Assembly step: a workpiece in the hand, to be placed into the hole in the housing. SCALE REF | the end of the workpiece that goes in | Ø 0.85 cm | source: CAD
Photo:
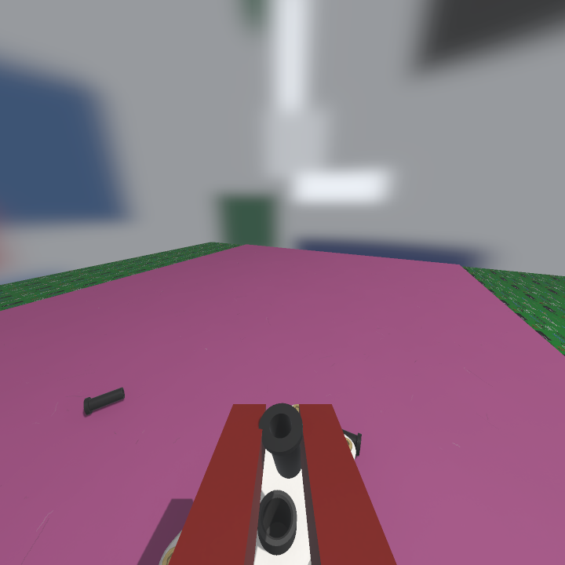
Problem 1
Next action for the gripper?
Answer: Tilt the workpiece's tail end 7° to the right and 10° further from the camera, pivoting on its tip. Shift the workpiece 4.0 mm to the left and 1.4 mm further from the camera. Then push it straight in.
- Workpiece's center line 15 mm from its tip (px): (283, 437)
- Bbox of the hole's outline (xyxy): [262, 496, 291, 536]
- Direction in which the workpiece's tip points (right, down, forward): [0.12, 0.86, 0.50]
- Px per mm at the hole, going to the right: 2.7
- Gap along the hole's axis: 34.7 mm
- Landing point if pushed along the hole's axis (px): (287, 520)
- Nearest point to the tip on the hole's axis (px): (276, 455)
